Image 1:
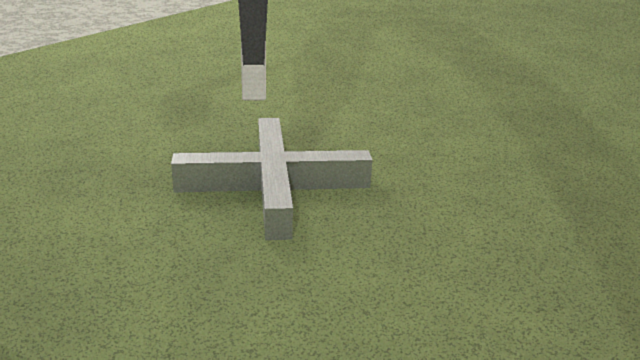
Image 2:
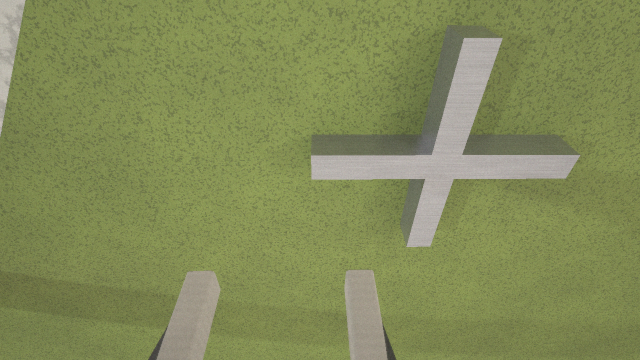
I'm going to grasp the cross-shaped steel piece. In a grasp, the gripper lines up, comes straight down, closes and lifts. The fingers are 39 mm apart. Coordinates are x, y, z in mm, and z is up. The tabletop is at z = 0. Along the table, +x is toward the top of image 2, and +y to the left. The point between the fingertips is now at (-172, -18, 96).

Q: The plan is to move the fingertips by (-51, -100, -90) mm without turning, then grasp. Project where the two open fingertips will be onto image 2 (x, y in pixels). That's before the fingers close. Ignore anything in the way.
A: (426, 200) and (487, 200)

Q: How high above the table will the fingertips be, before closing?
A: 6 mm

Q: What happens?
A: A finger hits the cross-shaped steel piece on the way in.

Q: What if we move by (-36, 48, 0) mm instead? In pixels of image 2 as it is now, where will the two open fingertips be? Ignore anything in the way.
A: (109, 337) and (213, 336)

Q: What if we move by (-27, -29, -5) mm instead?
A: (312, 311) and (416, 309)
